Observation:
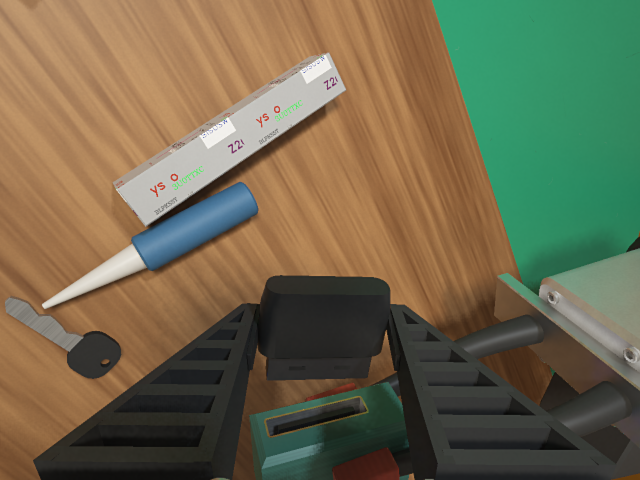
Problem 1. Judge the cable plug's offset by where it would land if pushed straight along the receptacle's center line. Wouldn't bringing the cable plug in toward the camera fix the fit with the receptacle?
Yes
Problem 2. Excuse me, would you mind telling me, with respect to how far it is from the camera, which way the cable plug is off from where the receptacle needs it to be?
Too far from the camera
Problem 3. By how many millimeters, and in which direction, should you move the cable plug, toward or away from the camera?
4.1 mm toward the camera
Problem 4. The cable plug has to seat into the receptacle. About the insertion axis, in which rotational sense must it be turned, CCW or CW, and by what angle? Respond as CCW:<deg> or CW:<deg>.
CCW:8.9
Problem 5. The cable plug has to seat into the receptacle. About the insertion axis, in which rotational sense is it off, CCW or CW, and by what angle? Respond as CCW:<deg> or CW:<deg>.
CW:8.9
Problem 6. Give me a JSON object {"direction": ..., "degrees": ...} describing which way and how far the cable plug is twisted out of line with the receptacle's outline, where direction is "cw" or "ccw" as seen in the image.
{"direction": "cw", "degrees": 8.9}
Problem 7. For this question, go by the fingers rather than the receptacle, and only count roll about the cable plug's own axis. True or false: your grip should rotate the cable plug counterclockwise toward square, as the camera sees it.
False
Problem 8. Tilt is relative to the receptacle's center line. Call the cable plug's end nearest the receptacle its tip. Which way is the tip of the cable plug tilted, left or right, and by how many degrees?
Left, 6.2 degrees
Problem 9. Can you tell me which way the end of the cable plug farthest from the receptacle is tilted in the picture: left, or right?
Right
